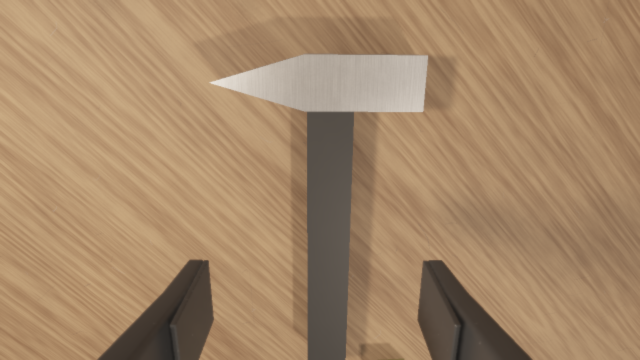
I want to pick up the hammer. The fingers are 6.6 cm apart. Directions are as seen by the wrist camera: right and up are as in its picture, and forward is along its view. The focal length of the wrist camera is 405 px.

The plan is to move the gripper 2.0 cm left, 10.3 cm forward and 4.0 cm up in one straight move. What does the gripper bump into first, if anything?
Nothing
